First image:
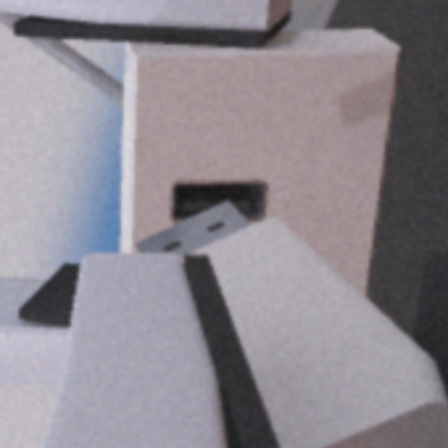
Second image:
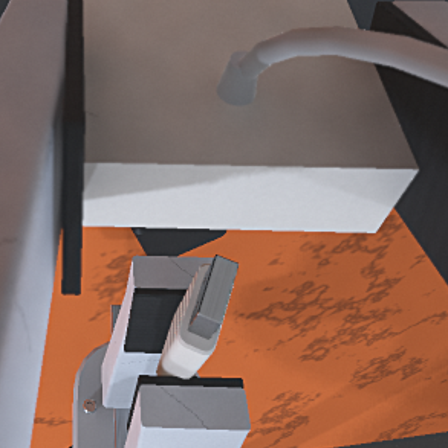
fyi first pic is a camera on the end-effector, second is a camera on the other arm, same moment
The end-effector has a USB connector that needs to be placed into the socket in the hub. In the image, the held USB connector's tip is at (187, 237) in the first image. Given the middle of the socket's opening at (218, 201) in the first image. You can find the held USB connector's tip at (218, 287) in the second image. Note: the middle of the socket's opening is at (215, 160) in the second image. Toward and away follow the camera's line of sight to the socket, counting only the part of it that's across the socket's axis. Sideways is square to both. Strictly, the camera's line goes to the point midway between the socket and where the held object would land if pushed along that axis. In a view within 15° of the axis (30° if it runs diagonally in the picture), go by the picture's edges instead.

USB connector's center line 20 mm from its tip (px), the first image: (237, 300)
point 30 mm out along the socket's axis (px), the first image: (252, 277)
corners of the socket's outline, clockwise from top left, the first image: (174, 184), (265, 183), (262, 219), (172, 220)
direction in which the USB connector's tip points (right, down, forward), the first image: [-0.13, -0.47, 0.87]
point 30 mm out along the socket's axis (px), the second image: (188, 253)
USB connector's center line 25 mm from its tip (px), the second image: (195, 323)
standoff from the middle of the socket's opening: 28 mm
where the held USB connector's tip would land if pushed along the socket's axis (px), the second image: (252, 202)
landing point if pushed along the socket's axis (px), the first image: (165, 172)

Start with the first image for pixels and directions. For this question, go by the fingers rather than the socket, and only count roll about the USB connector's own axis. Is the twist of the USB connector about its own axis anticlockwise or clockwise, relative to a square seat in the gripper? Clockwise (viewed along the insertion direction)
anticlockwise

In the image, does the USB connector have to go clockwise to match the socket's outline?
Yes.

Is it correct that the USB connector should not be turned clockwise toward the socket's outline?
No

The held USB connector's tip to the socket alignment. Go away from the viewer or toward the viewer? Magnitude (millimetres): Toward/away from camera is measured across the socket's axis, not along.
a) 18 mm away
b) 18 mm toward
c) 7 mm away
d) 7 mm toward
c

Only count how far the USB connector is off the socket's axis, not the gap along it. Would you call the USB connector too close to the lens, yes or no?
Yes

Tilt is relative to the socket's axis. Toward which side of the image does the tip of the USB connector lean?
Left

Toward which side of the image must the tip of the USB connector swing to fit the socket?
Right

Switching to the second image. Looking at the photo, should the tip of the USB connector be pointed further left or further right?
It should be pointed further left.

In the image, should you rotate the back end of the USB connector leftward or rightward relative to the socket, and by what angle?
Rightward, 3°
